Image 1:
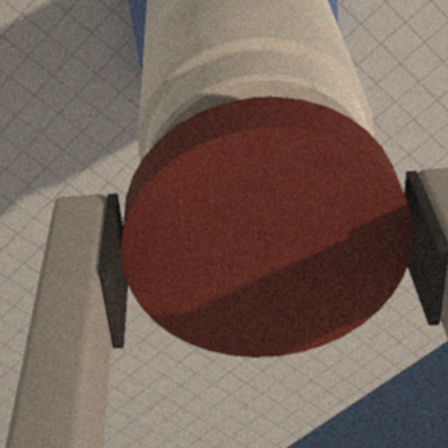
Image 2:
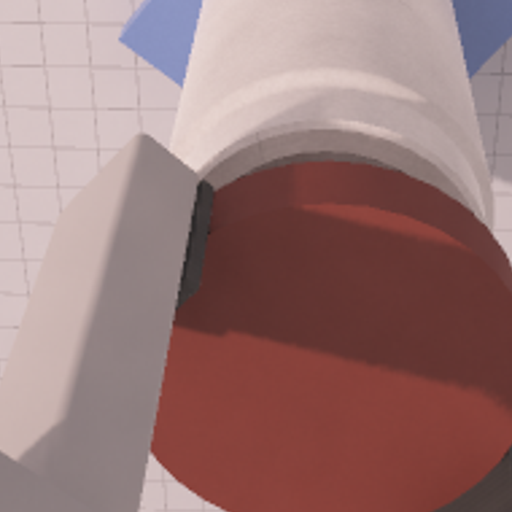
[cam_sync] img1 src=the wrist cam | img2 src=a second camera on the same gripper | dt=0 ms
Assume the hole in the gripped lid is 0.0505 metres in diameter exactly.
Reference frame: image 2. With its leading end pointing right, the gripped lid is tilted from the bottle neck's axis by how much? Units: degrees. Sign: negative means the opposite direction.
0
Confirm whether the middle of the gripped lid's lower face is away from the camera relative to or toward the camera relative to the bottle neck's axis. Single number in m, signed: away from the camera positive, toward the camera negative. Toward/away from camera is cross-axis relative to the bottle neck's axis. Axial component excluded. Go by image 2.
0.0011
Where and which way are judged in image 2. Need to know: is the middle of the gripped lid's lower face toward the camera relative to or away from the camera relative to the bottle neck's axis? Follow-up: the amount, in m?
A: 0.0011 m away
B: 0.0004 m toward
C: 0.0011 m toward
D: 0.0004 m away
A
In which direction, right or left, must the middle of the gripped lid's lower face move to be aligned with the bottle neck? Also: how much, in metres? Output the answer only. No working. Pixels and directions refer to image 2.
0.0005 m left
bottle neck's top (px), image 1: (261, 181)
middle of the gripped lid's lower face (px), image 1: (262, 218)
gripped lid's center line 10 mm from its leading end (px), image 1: (266, 249)
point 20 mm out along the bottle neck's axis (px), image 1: (270, 238)
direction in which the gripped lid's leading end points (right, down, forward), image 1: [-0.03, -0.59, 0.81]
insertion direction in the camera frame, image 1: [-0.03, -0.59, 0.81]
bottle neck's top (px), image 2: (325, 273)
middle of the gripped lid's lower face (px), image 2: (328, 332)
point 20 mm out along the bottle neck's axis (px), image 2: (325, 352)
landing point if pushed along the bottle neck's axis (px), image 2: (328, 279)
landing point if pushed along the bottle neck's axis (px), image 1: (256, 180)
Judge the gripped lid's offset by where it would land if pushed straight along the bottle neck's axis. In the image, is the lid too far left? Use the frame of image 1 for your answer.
Yes
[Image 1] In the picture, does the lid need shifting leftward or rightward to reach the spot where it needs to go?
It needs shifting rightward.
